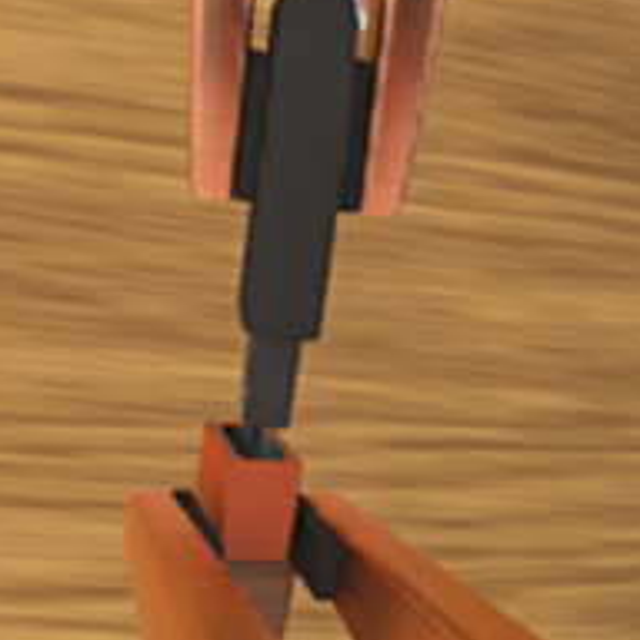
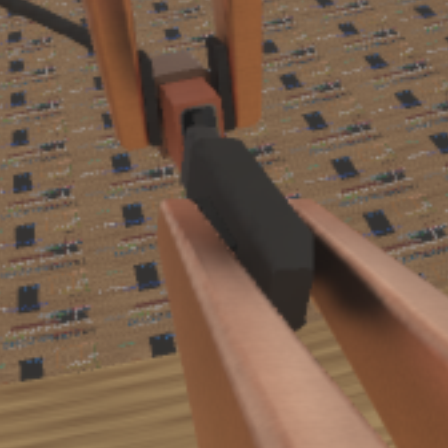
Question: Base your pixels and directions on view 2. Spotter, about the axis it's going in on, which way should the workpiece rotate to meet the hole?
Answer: Counterclockwise
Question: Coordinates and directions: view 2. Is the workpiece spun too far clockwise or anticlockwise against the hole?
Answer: clockwise
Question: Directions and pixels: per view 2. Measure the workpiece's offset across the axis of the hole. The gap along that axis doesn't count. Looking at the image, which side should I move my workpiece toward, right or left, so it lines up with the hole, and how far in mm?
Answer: Right, 1.2 mm
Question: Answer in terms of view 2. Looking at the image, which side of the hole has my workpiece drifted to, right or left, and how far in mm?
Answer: Left, 1.2 mm
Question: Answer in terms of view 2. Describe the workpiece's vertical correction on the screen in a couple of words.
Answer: Move it up
